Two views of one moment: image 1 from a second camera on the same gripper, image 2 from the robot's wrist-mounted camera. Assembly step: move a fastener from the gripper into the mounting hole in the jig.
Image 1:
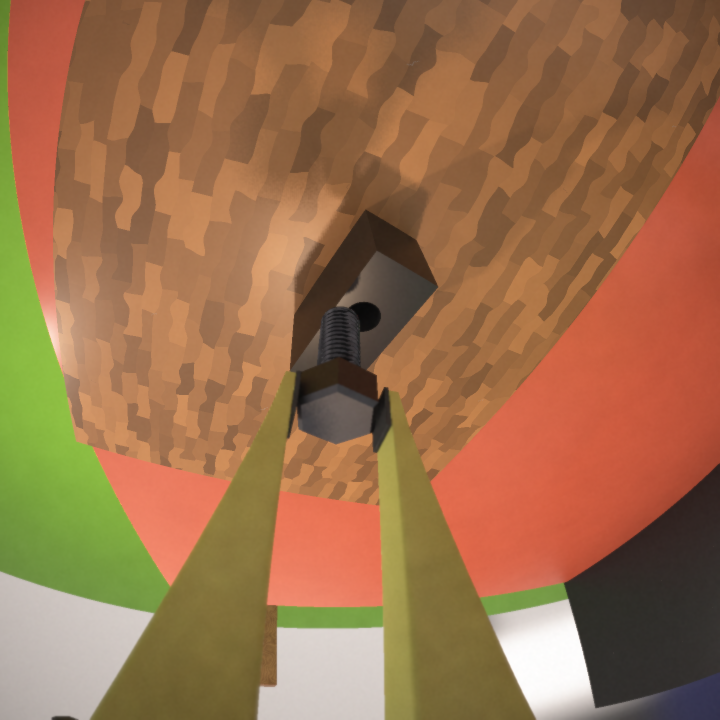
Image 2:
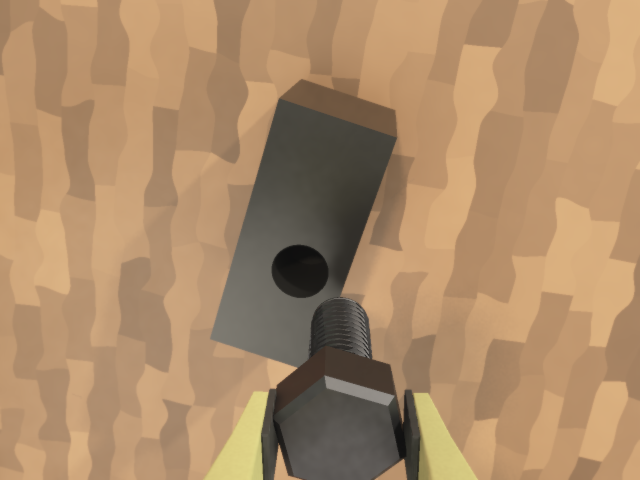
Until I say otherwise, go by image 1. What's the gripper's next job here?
Tilt the fastener's back end 4° right, pivoting on its tip. Shift the fastener 9.8 mm right and 11.5 mm farther from the camera. Then push it straight in.
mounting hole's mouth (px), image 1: [362, 317]
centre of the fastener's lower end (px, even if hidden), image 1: [340, 321]
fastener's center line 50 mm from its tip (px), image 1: [336, 413]
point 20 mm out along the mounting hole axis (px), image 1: [366, 344]
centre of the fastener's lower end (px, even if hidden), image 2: [340, 321]
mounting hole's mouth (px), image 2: [299, 271]
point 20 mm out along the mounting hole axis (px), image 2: [290, 300]
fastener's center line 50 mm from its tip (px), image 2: [340, 432]
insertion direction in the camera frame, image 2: [0.10, -0.33, 0.94]
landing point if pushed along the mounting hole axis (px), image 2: [343, 296]
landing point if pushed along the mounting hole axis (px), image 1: [338, 298]
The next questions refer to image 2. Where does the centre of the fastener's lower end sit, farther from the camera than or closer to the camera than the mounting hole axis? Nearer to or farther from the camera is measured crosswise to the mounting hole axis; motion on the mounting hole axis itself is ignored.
farther
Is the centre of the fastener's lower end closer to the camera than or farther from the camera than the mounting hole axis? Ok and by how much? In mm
farther, 4.4 mm
